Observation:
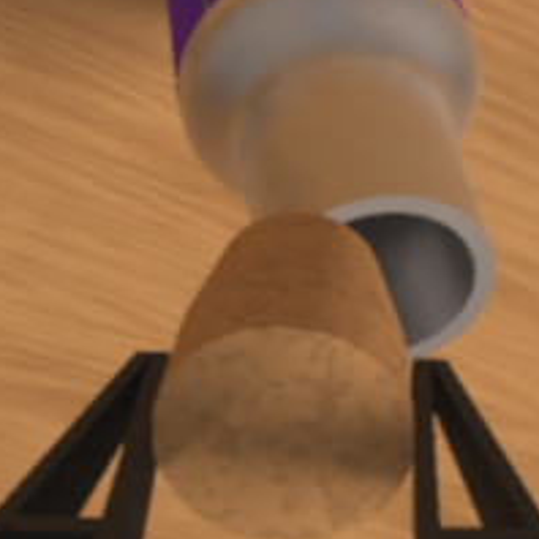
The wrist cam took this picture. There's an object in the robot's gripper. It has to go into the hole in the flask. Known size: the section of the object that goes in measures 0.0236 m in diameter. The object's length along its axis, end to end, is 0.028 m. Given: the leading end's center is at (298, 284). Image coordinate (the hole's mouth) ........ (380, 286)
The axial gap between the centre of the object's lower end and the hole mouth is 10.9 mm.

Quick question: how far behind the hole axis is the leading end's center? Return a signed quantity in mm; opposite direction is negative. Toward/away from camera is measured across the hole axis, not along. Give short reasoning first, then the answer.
Leading end at (298, 284), hole at (380, 286)
Gap along the axis ≈ 10.9 mm
Pushed straight in, it lands at (286, 220)
Its miss has a component of 85.2 px toward the viewer
Scale that way ≈ 6.07 px/mm
Offset = 85.2 / 6.07 = 14.0 mm
Final answer: -14.0
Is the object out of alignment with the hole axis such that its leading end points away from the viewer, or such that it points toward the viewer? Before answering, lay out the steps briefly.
Leading end at (298, 284)
20 mm back along its center line: (287, 391)
If it were straight, that would be at (324, 422)
The difference has a component of 32.0 px toward the viewer
At about 6.72 px/mm, that's 32.0 / 6.72 = 4.8 mm
Its back end leans asin(4.8 / 20) = 14° that way, so its leading end points away from the viewer
Final answer: Away
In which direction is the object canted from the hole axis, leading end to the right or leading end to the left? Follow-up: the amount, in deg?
8 degrees right
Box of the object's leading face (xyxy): [216, 212, 381, 353]
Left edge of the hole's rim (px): (284, 308)
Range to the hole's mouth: 18.2 cm
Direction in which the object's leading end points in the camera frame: [0.03, -0.42, 0.91]
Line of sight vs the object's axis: 32 degrees
